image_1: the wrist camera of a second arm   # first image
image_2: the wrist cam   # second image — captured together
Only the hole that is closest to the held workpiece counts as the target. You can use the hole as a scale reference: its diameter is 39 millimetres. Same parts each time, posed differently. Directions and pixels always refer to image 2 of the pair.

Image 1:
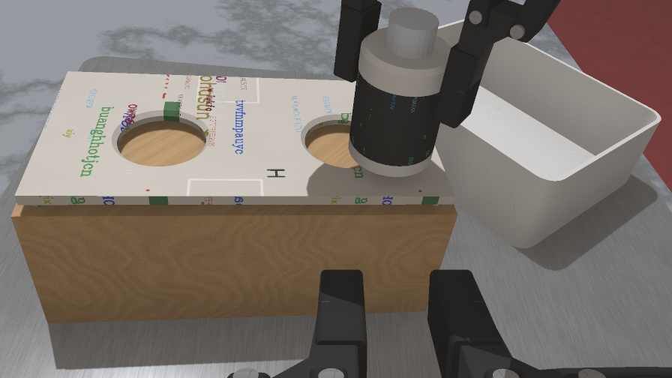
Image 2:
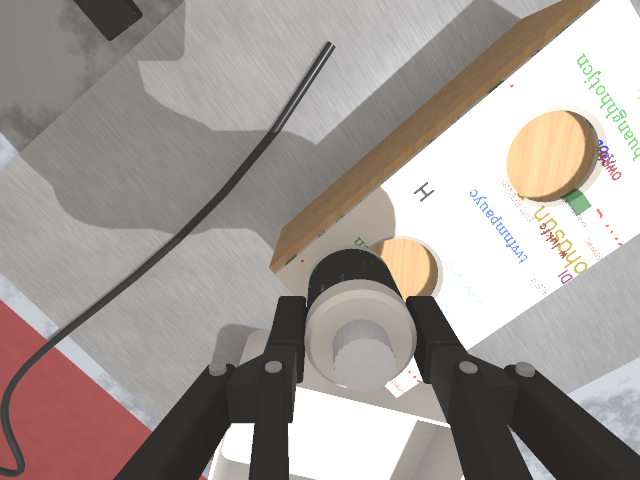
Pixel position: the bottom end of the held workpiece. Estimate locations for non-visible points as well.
(349, 282)
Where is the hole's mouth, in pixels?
(398, 278)
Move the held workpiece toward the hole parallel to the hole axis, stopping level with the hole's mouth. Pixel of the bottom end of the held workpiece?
(348, 278)
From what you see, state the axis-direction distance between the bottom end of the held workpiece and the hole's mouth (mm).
4.4

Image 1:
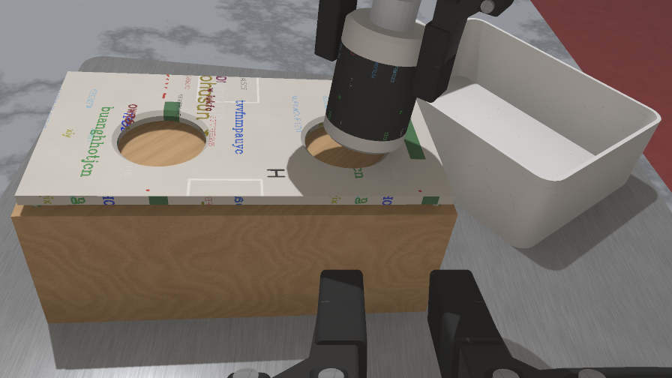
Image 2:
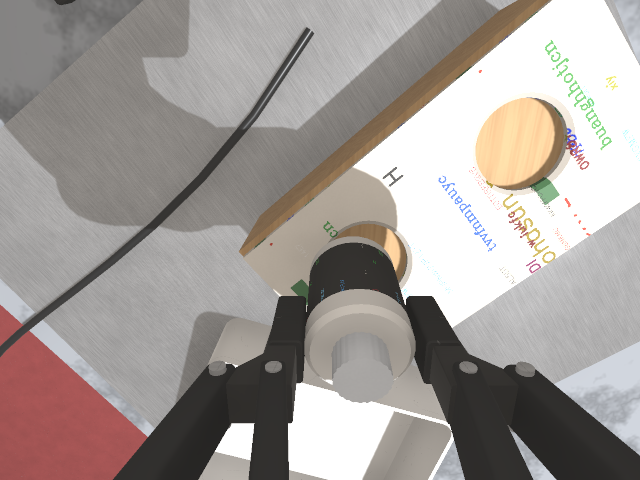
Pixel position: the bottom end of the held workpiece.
(351, 271)
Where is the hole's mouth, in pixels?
(367, 264)
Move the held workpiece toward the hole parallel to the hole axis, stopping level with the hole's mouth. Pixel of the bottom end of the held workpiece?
(350, 266)
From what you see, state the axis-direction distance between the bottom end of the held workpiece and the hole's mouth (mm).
6.3

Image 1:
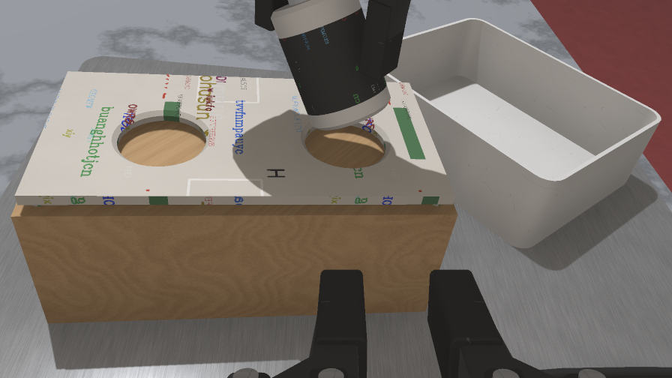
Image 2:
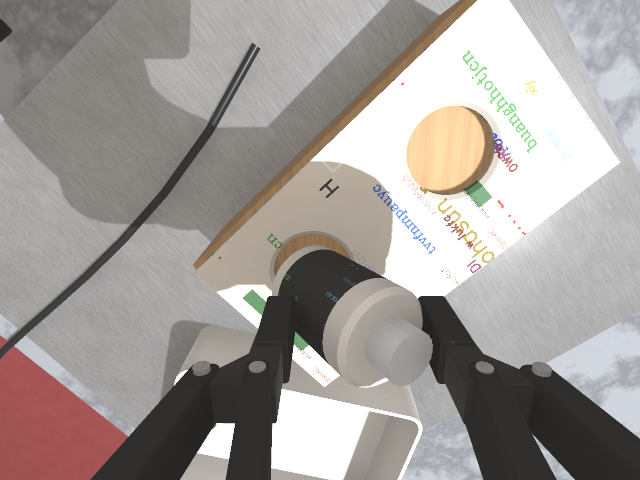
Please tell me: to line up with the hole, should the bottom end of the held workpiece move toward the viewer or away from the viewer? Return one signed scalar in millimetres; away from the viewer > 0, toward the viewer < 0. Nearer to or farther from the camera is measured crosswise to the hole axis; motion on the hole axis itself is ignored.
1.0
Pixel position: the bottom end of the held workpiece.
(308, 284)
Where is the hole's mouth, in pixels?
(313, 272)
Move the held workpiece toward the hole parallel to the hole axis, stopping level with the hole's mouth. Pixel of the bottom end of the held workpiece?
(309, 270)
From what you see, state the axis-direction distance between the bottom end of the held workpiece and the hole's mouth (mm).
15.9

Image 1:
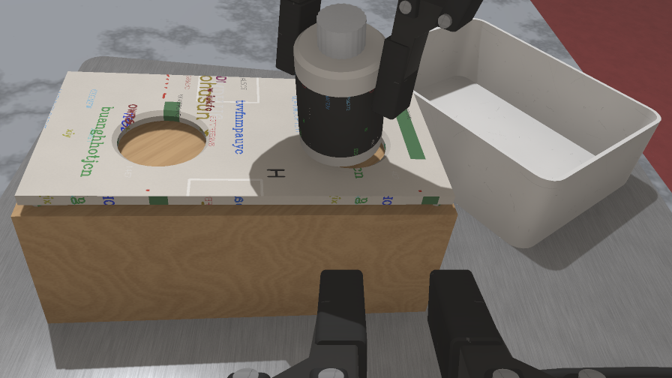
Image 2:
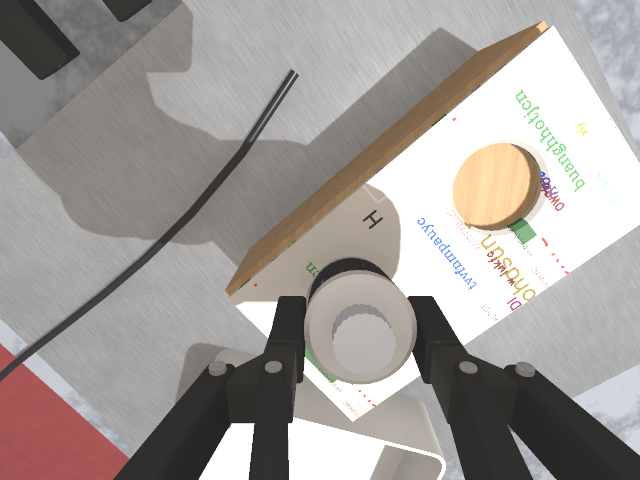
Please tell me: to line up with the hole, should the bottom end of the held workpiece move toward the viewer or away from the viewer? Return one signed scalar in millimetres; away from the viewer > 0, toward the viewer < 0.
5.5
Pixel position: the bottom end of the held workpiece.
(350, 296)
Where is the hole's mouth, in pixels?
(350, 303)
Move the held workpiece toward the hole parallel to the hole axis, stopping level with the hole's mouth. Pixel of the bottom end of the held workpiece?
(350, 292)
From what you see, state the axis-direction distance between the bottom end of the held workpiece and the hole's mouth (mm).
3.7

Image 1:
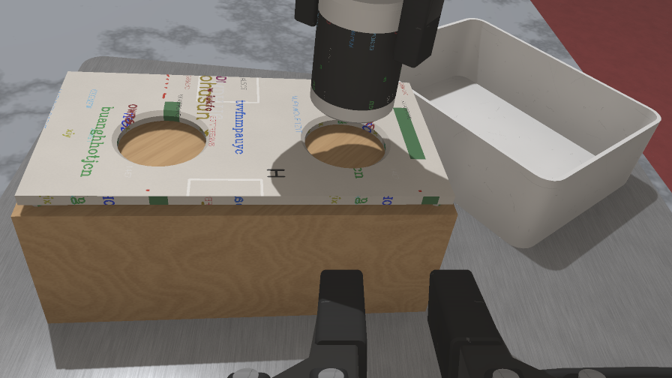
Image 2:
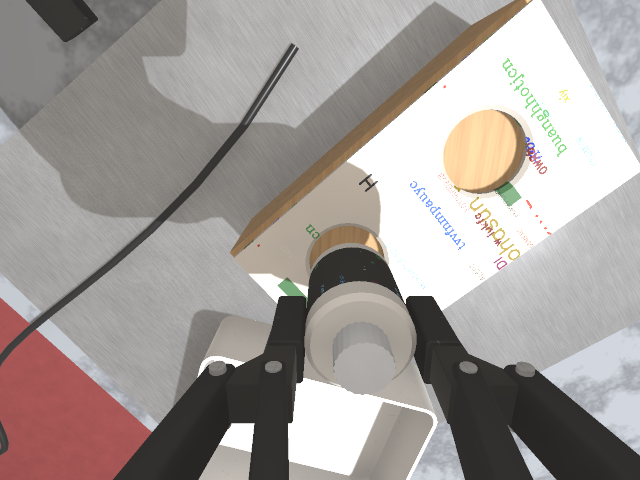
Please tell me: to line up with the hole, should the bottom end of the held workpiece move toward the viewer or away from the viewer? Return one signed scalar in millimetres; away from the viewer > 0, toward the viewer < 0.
0.0
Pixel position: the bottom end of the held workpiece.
(349, 280)
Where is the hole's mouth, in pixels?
(347, 263)
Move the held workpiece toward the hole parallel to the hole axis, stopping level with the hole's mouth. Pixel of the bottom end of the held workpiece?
(347, 263)
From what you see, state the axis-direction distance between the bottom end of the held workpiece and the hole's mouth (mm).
21.1

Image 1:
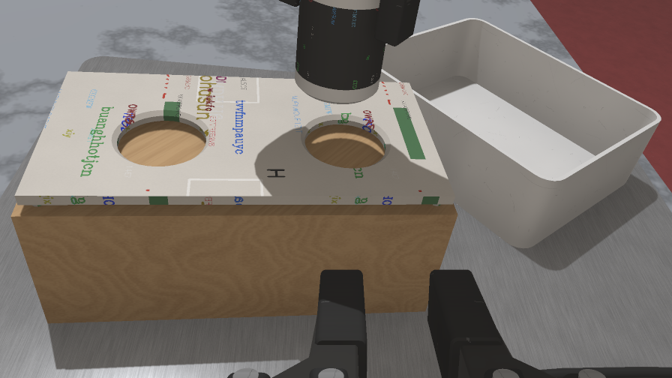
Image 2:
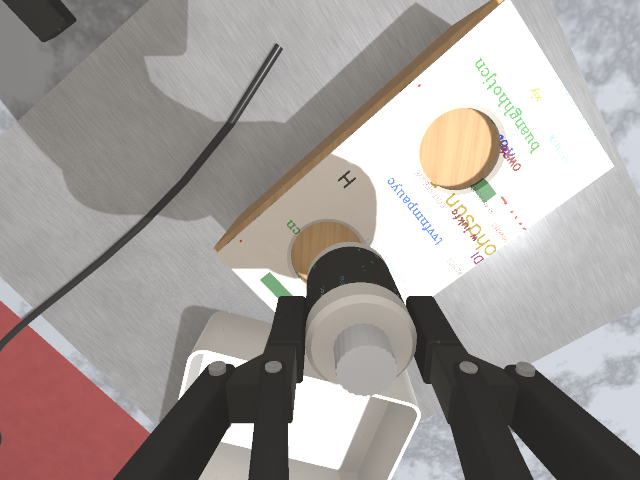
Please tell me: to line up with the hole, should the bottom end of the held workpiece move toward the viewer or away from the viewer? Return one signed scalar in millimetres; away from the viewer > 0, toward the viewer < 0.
-1.0
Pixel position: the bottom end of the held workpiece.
(347, 278)
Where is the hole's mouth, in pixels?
(327, 258)
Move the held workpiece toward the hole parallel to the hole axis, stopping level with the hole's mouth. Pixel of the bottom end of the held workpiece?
(344, 258)
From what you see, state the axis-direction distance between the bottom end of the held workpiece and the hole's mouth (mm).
26.2
